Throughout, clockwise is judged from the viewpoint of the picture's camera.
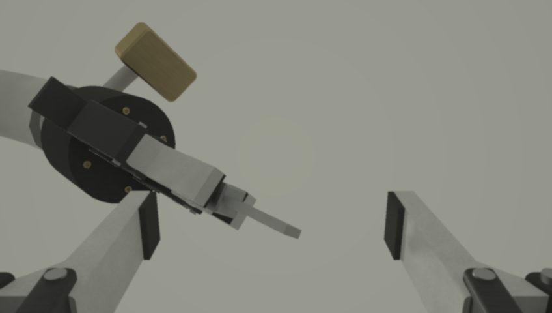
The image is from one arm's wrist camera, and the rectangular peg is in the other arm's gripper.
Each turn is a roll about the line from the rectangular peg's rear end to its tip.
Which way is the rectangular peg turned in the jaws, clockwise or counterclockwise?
Counterclockwise
